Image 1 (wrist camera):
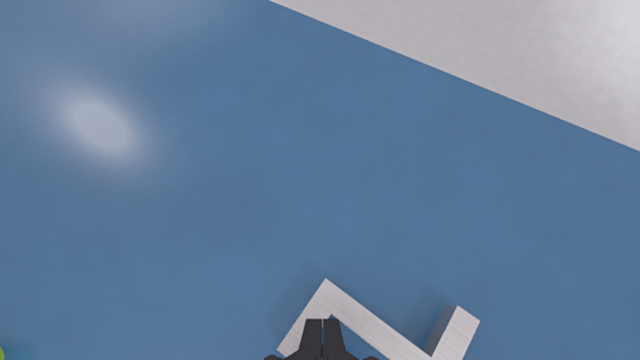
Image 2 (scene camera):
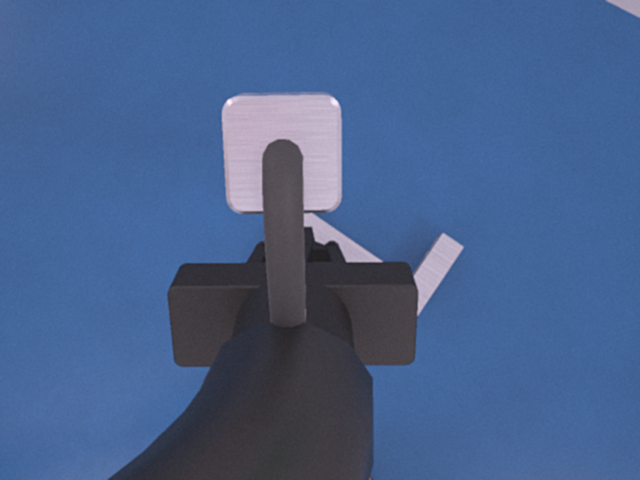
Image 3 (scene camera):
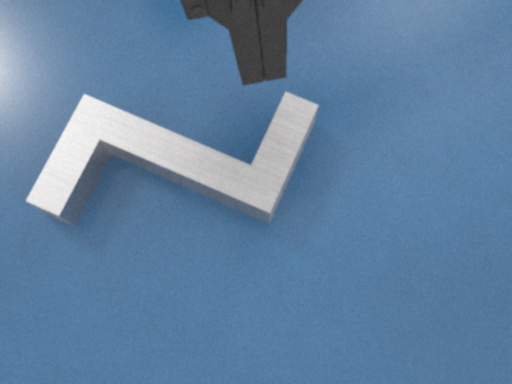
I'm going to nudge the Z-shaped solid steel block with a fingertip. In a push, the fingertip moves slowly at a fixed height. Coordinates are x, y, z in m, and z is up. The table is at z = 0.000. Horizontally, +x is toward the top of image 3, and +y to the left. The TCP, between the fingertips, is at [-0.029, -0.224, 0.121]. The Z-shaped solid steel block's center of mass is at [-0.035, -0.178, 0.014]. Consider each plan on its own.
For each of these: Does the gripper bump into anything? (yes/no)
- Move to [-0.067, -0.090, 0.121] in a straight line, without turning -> no
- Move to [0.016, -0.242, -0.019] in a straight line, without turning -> yes
